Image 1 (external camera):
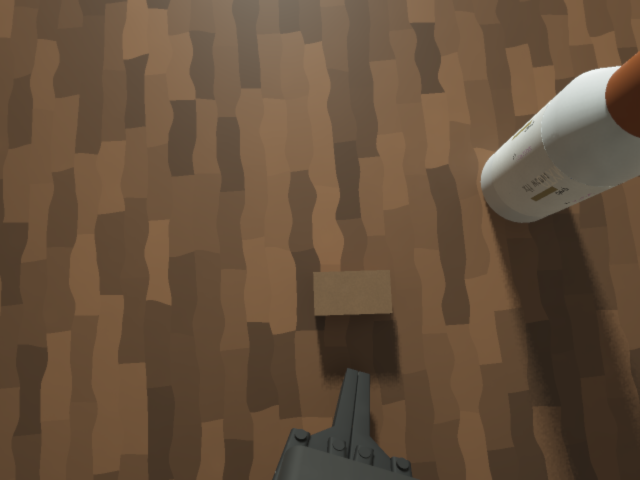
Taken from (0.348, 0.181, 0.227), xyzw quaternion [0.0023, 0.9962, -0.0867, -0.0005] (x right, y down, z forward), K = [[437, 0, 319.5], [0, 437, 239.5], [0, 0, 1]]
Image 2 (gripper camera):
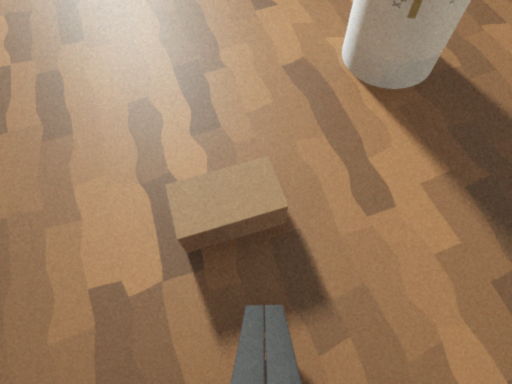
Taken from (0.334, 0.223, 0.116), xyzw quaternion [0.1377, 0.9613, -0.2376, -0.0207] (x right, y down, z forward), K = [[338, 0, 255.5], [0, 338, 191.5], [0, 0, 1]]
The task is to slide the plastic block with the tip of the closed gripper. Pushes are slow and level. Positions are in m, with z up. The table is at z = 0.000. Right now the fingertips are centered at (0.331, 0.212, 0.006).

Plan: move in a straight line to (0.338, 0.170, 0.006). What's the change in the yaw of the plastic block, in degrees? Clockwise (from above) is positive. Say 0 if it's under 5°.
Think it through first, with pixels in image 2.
The push goes from (264, 326) to (212, 211).
In image 2, it goes mostly up.
The center of mass is at (227, 204).
The push's line passes left of the center of mass.
Pushing up, left of the center of mass, turns it clockwise.
Answer: 21

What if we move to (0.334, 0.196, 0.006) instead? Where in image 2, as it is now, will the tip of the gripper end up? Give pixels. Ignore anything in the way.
(242, 275)

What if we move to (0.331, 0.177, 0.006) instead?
(235, 222)
